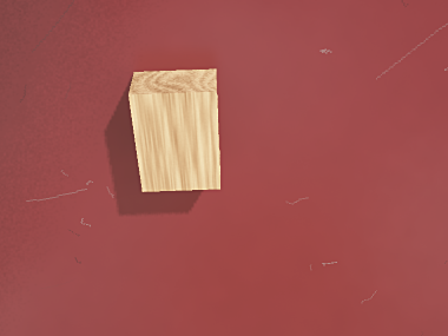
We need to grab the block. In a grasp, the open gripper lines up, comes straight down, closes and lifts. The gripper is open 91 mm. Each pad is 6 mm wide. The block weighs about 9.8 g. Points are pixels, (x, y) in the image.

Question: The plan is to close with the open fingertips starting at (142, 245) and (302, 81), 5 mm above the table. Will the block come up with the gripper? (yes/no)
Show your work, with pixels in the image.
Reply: Way in: clear.
The fingers overlap it by 12 mm from their tips.
They only catch its edge, so the first finger pushes it aside.
Answer: no
